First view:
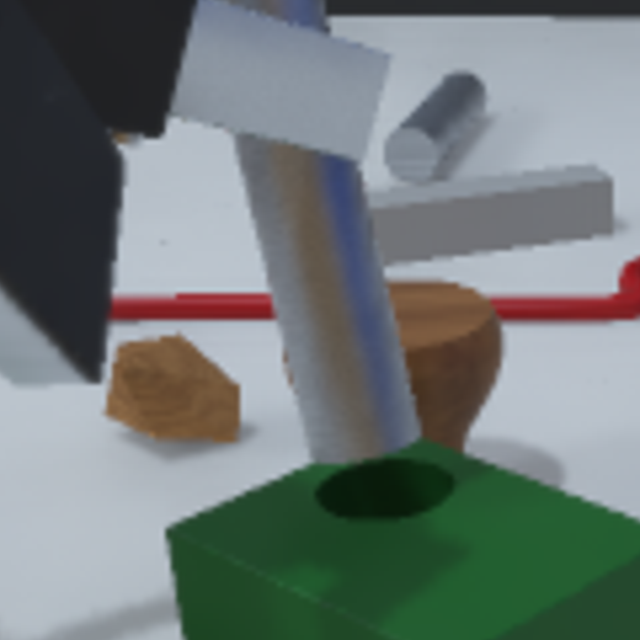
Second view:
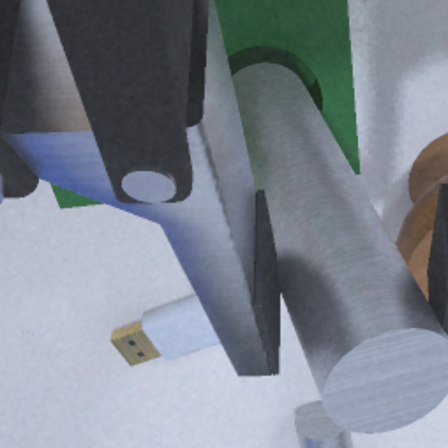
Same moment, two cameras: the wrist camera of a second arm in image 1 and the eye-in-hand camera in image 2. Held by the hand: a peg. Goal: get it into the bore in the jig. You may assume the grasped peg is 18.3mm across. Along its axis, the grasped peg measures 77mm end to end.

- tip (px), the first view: [365, 445]
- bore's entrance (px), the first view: [385, 489]
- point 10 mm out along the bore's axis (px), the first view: [380, 434]
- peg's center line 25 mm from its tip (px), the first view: [330, 297]
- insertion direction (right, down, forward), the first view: [0.02, 0.90, 0.44]
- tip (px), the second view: [263, 111]
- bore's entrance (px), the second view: [265, 104]
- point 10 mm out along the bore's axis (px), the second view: [264, 128]
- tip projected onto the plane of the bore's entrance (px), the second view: [263, 89]
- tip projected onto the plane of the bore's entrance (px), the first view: [371, 495]
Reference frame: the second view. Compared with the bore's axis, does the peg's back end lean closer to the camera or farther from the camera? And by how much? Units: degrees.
1° closer
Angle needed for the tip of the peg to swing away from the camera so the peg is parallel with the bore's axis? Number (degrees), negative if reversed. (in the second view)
-1
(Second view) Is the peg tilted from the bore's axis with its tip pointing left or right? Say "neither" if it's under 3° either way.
left
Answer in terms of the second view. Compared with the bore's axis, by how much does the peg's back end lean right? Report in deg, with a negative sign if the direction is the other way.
13
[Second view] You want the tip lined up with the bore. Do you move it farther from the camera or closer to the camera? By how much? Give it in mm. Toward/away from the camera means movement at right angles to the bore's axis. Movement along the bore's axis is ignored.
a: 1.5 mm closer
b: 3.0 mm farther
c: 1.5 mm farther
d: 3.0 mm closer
b
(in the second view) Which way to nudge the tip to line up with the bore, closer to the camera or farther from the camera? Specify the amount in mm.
3.0 mm farther
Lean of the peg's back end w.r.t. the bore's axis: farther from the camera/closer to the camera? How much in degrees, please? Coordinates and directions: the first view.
11° farther
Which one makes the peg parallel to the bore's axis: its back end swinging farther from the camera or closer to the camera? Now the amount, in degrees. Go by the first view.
11° closer
